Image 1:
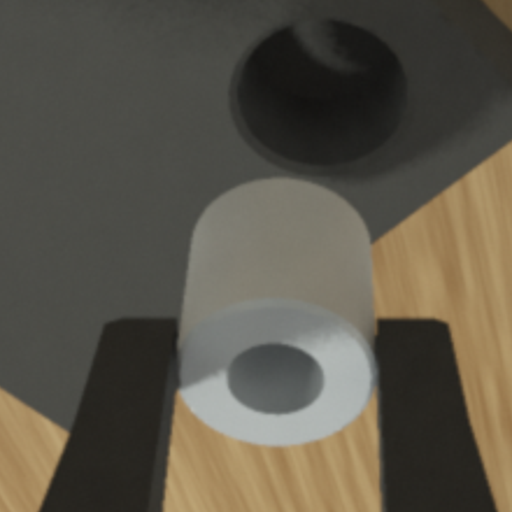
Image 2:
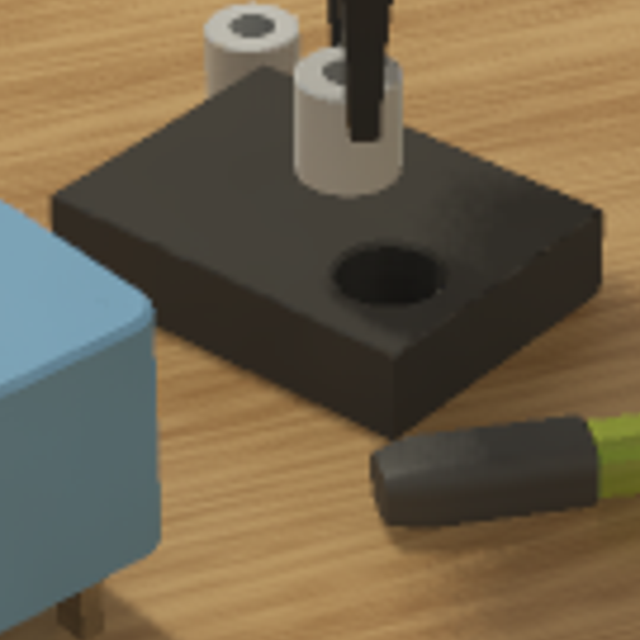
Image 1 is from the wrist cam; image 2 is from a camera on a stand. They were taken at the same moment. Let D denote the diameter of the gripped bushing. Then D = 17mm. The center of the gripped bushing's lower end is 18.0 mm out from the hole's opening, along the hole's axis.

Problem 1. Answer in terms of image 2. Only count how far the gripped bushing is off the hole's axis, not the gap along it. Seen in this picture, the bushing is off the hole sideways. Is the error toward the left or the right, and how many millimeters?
Toward the left, 6.6 mm

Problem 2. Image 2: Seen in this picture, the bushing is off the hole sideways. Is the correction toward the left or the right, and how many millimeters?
Toward the right, 6.6 mm

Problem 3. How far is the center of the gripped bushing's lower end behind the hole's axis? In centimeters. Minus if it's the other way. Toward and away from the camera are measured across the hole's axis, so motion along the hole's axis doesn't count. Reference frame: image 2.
0.31
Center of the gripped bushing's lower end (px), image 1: (281, 252)
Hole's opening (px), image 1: (322, 99)
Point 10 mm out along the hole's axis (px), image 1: (322, 151)
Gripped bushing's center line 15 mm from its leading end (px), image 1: (276, 360)
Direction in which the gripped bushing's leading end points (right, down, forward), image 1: [0.00, -0.70, 0.72]
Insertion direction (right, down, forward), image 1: [0.00, -0.70, 0.72]
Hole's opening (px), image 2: (389, 272)
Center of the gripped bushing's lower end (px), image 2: (348, 167)
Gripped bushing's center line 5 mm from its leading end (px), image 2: (348, 140)
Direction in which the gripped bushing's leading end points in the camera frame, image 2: [0.01, 0.77, 0.64]
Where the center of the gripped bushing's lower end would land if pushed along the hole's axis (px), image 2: (348, 261)
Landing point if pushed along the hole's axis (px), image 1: (285, 149)

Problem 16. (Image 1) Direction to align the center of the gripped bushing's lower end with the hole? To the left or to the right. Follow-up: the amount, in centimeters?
Right, 0.37 cm

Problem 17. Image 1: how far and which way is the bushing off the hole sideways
3.7 mm left
